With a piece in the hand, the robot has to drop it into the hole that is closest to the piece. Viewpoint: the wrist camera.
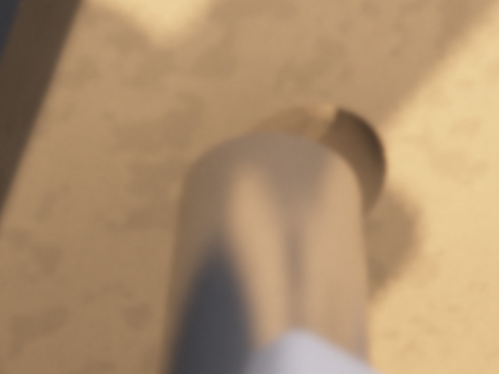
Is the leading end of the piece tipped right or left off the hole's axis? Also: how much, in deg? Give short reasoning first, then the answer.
Leading end at (270, 193)
10 mm back along its center line: (267, 289)
If it were straight, that would be at (304, 274)
The difference has a component of 39.9 px left
At about 13.95 px/mm, that's 39.9 / 13.95 = 2.9 mm
Its back end leans asin(2.9 / 10) = 17° that way, so its leading end points right
Answer: 17° right
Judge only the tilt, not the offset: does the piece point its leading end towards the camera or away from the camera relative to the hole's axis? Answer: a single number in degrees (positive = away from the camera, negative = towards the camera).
-1
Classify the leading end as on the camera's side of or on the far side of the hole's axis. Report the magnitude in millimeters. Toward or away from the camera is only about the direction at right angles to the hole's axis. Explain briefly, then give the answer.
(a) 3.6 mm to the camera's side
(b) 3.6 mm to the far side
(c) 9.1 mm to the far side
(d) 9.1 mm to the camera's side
Leading end at (270, 193), hole at (302, 182)
Gap along the axis ≈ 4.0 mm
Pushed straight in, it lands at (258, 164)
Its miss has a component of 33.9 px towards the camera
Scale that way ≈ 9.39 px/mm
Offset = 33.9 / 9.39 = 3.6 mm
Answer: a
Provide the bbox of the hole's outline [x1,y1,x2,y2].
[213, 105, 387, 254]
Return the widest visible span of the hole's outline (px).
180
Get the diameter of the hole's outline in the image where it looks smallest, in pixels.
140
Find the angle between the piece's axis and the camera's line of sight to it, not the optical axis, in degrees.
43
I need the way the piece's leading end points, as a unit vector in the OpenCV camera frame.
[0.01, -0.56, 0.83]
